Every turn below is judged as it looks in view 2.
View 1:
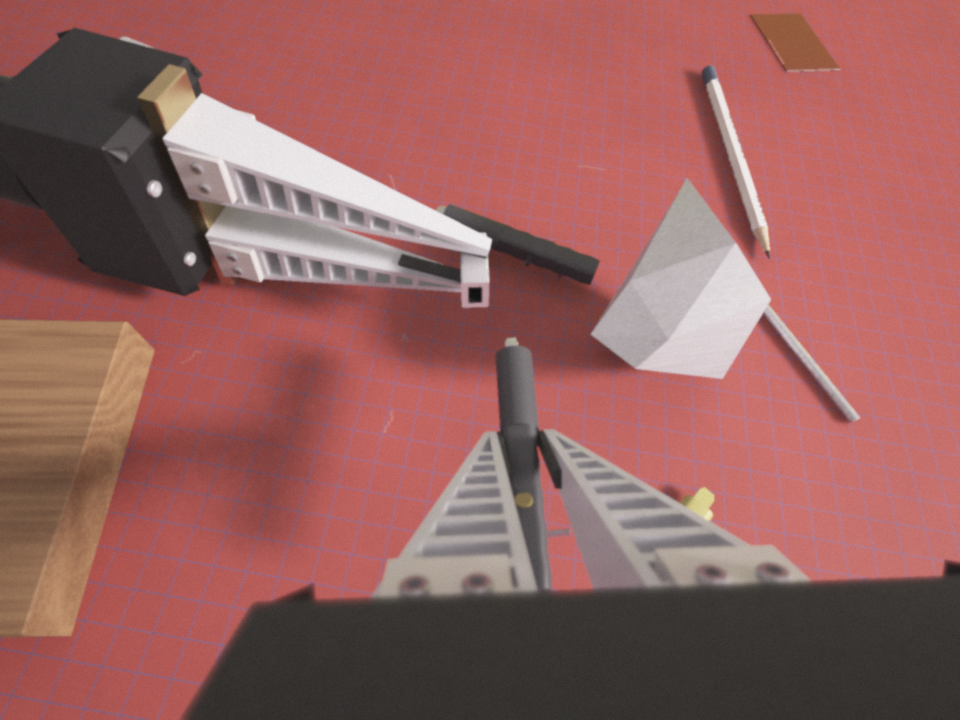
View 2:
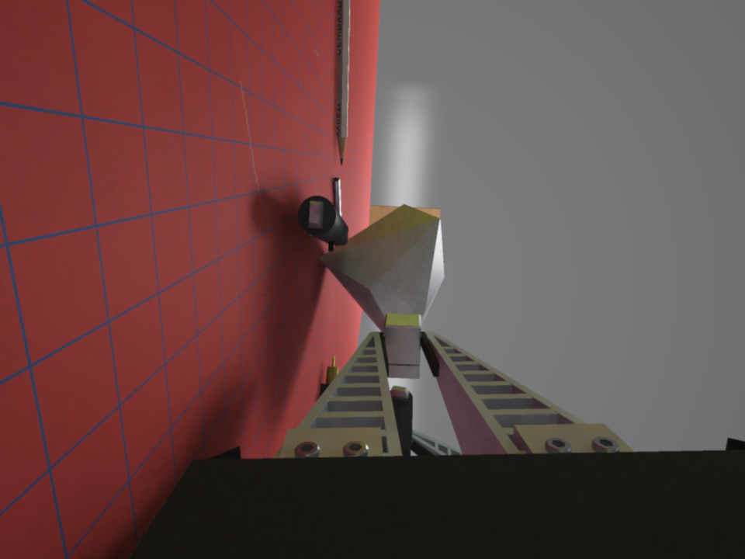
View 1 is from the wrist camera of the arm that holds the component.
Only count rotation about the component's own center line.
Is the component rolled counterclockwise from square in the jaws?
No
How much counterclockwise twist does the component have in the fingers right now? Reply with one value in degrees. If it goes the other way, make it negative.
-11
